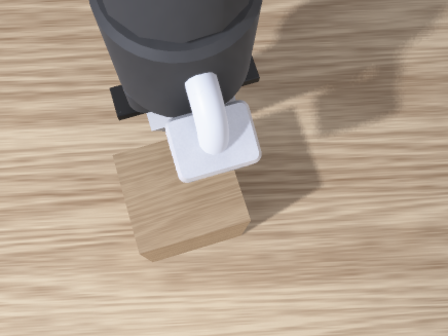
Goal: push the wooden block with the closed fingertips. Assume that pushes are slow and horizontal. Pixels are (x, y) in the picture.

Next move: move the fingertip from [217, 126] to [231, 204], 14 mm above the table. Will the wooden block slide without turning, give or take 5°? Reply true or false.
false
